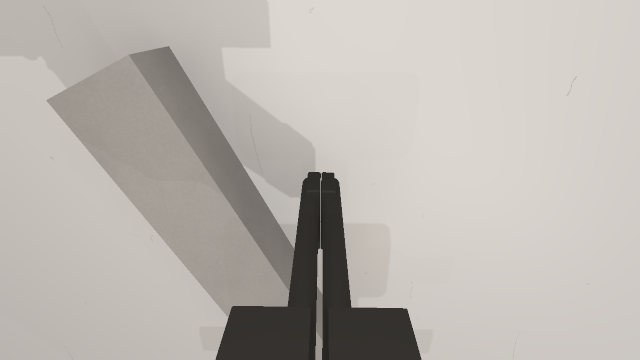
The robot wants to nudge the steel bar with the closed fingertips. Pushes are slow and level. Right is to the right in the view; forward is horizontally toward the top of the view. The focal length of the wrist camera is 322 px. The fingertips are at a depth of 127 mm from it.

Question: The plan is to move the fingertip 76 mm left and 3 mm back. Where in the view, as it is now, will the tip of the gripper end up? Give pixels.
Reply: (130, 205)

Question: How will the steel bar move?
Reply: It slides, and turns counterclockwise by about 35° (seen from above).
